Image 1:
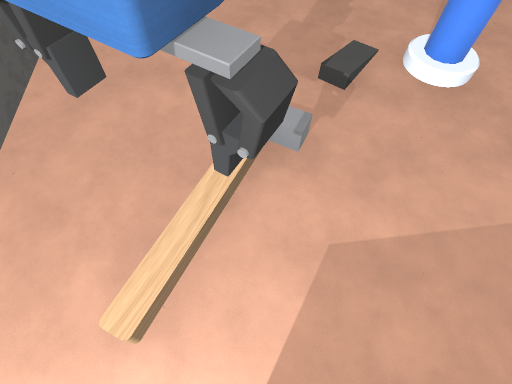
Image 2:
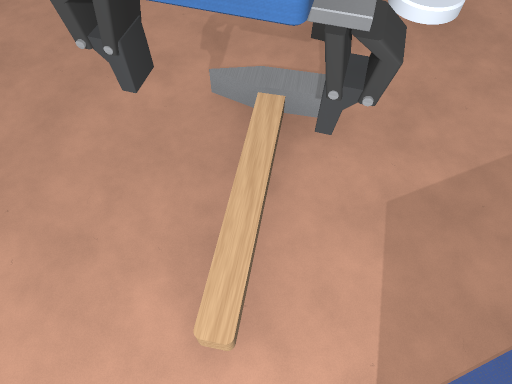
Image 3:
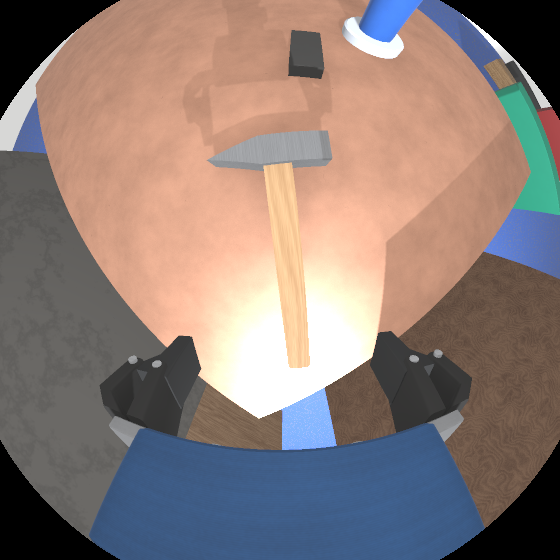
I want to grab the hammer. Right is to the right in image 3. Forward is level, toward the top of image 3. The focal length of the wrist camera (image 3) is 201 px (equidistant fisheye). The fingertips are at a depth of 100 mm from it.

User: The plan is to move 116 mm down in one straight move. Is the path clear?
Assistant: Yes.

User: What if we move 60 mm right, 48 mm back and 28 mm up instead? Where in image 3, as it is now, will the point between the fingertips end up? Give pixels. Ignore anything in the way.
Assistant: [380, 433]

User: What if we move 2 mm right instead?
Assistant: [289, 356]
